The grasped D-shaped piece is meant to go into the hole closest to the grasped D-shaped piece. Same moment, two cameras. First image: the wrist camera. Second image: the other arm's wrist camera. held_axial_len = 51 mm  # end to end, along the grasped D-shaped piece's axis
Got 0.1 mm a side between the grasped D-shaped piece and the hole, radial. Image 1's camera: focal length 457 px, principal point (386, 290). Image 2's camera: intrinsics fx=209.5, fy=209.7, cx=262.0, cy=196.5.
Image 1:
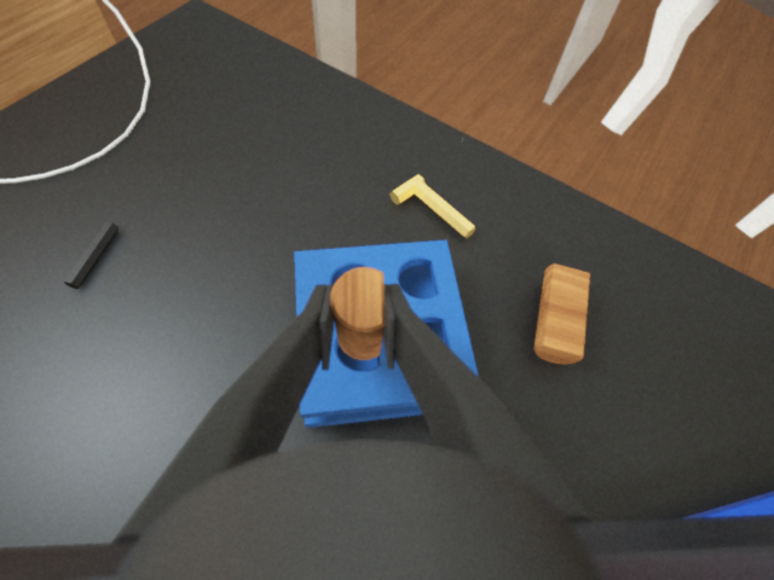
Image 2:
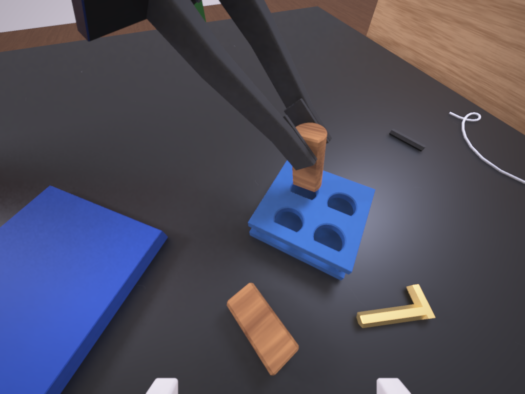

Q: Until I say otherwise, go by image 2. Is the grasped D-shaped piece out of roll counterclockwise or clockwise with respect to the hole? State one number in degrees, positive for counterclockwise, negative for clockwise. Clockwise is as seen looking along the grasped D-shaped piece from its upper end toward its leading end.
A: -5
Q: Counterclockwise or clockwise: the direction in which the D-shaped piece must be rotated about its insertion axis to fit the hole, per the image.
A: counterclockwise
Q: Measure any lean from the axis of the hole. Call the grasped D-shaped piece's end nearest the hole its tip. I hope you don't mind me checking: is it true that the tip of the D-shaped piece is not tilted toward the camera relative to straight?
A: No
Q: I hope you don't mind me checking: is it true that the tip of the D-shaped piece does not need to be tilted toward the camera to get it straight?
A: Yes
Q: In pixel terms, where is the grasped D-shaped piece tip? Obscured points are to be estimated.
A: (307, 183)
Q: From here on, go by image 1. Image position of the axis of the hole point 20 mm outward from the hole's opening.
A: (362, 328)
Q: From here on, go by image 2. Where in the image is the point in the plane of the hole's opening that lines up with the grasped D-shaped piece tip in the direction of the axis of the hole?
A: (305, 190)
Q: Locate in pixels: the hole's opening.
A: (304, 189)
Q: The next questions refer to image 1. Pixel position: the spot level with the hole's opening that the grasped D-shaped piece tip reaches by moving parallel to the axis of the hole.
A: (363, 343)
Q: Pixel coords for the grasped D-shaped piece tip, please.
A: (363, 334)
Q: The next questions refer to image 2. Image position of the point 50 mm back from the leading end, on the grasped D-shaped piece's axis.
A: (308, 133)
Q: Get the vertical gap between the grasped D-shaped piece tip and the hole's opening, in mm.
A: 10.9 mm
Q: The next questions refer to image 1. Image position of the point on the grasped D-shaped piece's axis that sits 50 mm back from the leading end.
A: (364, 298)
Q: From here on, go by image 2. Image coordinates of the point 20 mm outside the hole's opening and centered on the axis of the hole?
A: (308, 175)
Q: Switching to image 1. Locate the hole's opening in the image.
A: (362, 345)
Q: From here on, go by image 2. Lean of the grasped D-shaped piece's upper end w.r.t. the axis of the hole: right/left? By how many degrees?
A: Left, 9°
